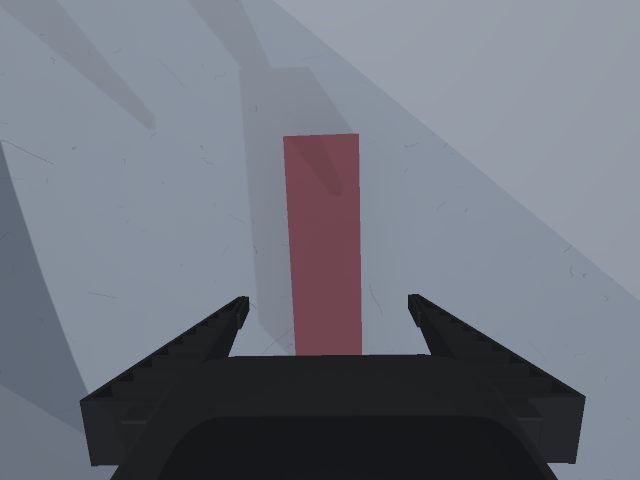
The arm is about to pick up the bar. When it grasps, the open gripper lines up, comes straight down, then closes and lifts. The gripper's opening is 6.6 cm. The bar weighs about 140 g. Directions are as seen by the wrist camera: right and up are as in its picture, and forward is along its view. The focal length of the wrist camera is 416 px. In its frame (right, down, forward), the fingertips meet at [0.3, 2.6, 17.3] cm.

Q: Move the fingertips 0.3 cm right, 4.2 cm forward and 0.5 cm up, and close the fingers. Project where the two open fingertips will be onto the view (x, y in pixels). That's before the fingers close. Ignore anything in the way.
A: [269, 280] and [396, 278]

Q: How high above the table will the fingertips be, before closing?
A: 2.8 cm

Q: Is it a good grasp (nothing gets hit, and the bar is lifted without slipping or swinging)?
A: Yes

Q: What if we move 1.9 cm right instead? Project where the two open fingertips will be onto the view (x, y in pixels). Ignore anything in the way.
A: [295, 303] and [454, 300]

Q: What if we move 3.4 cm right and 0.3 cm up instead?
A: [330, 294] and [489, 292]

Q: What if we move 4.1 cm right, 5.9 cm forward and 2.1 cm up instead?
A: [340, 249] and [458, 247]
